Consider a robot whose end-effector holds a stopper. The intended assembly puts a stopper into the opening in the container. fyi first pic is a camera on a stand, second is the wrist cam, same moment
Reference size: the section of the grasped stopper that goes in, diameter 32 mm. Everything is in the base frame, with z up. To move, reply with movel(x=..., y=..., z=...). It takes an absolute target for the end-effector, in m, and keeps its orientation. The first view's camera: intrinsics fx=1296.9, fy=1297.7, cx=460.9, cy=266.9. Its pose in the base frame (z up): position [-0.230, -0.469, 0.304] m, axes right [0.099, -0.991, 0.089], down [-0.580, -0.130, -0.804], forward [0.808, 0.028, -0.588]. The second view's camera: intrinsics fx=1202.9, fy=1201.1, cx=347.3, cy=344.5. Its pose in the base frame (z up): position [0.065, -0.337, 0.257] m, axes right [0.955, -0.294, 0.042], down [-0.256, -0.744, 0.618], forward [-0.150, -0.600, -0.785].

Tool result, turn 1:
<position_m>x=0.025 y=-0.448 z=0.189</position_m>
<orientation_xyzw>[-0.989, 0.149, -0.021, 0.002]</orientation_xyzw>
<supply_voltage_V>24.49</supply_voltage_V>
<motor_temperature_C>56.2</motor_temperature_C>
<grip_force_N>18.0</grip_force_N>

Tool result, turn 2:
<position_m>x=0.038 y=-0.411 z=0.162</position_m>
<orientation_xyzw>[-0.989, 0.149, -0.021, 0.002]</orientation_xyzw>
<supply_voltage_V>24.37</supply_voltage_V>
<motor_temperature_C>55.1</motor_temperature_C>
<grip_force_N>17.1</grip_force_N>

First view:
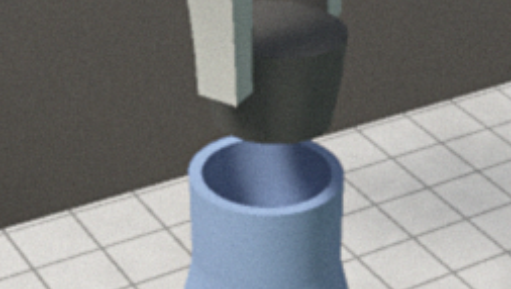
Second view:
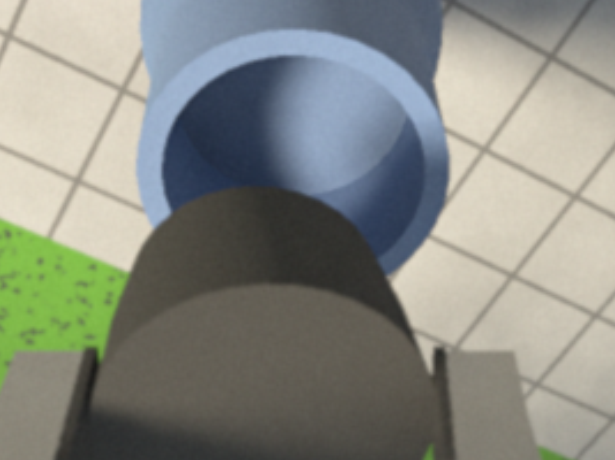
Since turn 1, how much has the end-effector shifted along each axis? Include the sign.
x=0.013 y=0.037 z=-0.027
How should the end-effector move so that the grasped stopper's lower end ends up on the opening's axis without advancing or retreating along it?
movel(x=0.044, y=-0.409, z=0.162)
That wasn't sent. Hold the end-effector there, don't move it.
movel(x=0.038, y=-0.411, z=0.162)
